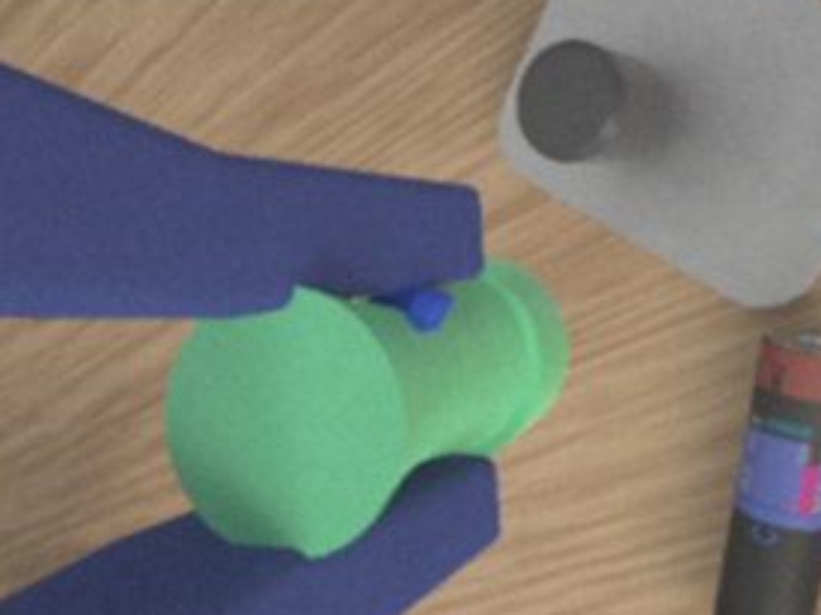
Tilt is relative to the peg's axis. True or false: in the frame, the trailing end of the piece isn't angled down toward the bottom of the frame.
True

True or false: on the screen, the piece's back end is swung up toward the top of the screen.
True

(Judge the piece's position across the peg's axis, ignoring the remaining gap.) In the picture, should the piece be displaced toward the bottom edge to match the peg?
No

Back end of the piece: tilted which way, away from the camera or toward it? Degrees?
Toward the camera, 12°
